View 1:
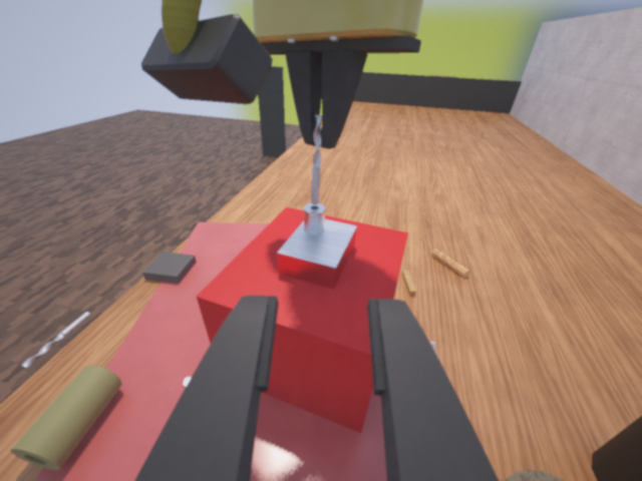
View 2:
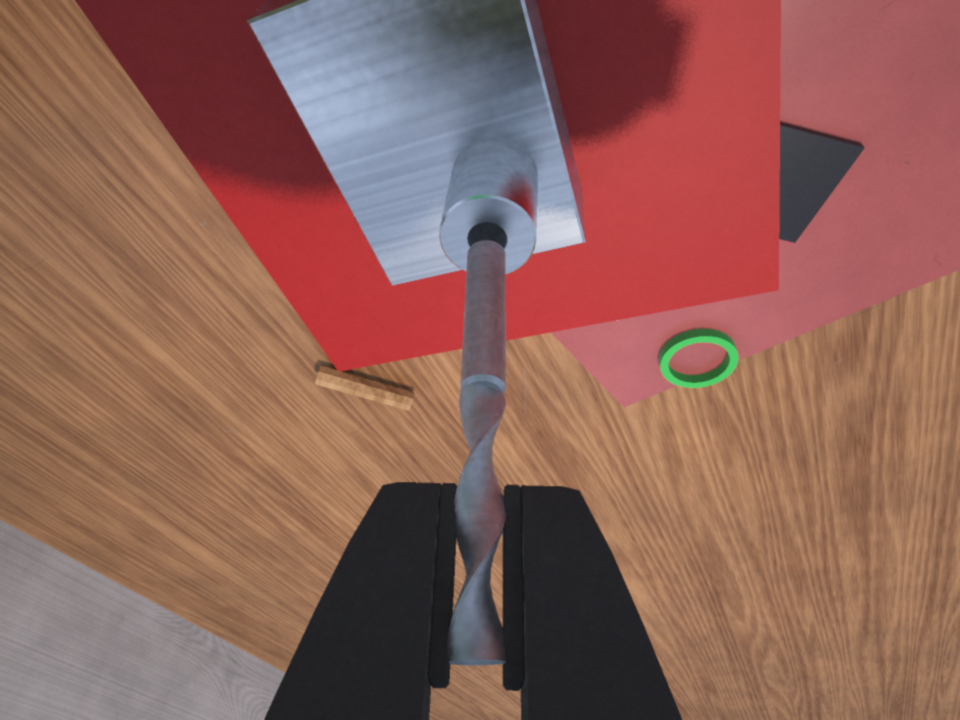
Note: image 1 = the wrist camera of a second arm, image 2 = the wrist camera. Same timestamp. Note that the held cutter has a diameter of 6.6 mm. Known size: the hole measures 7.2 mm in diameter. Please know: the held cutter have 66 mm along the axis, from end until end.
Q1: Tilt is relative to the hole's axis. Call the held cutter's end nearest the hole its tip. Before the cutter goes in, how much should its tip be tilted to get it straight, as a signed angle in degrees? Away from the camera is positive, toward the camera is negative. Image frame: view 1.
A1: +7°
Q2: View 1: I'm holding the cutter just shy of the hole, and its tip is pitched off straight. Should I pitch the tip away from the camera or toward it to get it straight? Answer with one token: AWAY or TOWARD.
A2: AWAY
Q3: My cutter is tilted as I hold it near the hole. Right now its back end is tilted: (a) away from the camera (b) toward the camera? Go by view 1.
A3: a
